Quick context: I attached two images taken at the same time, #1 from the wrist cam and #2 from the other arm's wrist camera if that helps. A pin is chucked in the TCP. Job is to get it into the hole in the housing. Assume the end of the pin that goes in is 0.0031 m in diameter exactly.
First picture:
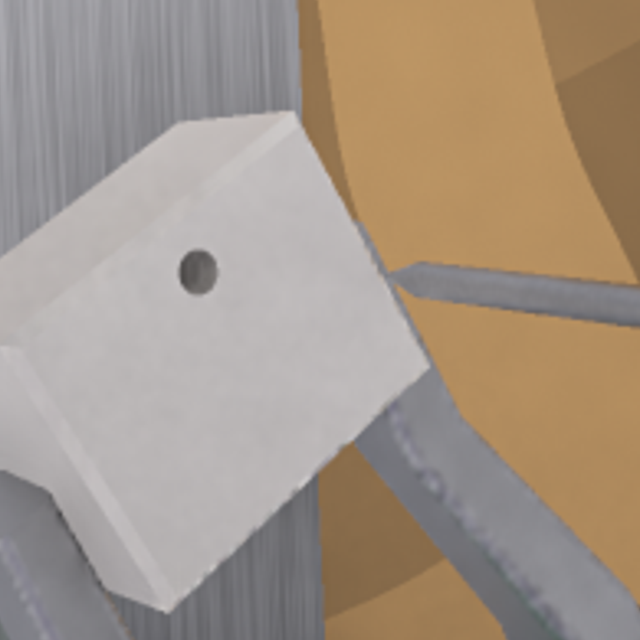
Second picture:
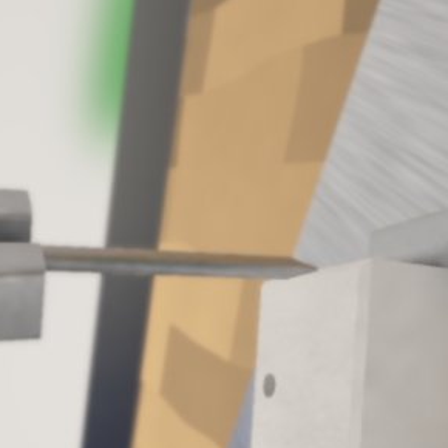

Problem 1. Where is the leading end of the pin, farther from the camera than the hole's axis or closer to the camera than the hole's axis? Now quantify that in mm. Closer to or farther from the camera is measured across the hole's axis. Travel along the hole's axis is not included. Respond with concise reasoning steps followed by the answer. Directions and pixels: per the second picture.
The second picture: tip at (317, 269), hole at (269, 385)
The first picture: tip at (387, 275), hole at (198, 272)
Let g be the gap along the axis, d the offset away from the second picture's camera, and s the offset downward in the second picture
s ≈ -17.0 mm
In the second picture it looks -5.3 mm out along the axis: 0.88 g + 0.48 d + 0.04 s = -5.3
In the first picture it looks -0.4 mm across the axis (down is positive): -0.85 d + 0.53 s = -0.4
Solving: g = 0.3 mm, d = -10.1 mm
So: closer, 10.1 mm
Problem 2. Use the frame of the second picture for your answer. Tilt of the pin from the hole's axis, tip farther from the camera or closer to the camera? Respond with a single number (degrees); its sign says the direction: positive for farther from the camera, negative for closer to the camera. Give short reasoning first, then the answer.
Tip at (317, 269)
30 mm back along its center line: (104, 260)
If it were straight, that would be at (104, 242)
The difference has a component of 1.1 px closer to the camera
At about 2.28 px/mm, that's 1.1 / 2.28 = 0.5 mm
Its tail end leans asin(0.5 / 30) = 1° that way, so its tip points farther from the camera
So: 1
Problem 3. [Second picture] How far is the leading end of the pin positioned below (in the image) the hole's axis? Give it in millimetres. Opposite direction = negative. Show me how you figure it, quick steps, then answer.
Tip at (317, 269), hole at (269, 385)
Gap along the axis ≈ 0.2 mm
Pushed straight in, it lands at (318, 269)
Its miss has a component of 119.9 px up in the image
Scale that way ≈ 7.06 px/mm
Offset = 119.9 / 7.06 = 17.0 mm
So: -17.0
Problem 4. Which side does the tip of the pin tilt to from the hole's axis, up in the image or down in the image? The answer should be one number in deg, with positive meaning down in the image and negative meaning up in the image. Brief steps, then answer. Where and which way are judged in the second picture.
Tip at (317, 269)
30 mm back along its center line: (104, 260)
If it were straight, that would be at (104, 242)
The difference has a component of 17.9 px down in the image
At about 8.24 px/mm, that's 17.9 / 8.24 = 2.2 mm
Its tail end leans asin(2.2 / 30) = 4° that way, so its tip points up in the image
So: -4
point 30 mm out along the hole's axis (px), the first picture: (448, 283)
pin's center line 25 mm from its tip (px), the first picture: (590, 300)
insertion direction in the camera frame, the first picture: [-0.53, -0.02, 0.85]
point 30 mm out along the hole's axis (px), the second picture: (74, 372)
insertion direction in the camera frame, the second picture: [0.95, 0.06, 0.31]
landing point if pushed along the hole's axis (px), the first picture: (386, 275)
